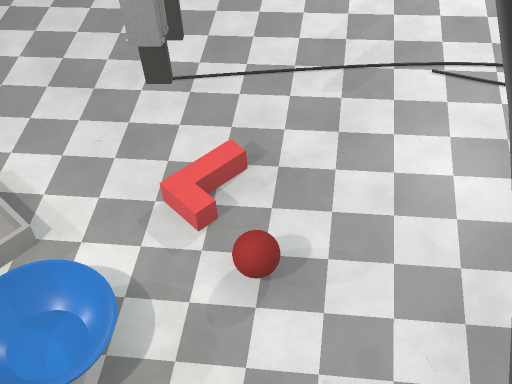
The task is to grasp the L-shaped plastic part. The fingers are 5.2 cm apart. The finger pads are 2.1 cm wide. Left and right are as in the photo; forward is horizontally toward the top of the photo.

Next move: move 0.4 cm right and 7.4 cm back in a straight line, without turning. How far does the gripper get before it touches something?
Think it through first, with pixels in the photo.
Path of the gripper's tip: [165, 58] to [162, 115]
Height above the table: 14.9 cm to 14.9 cm
Nothing is in the way.
Answer: All the way
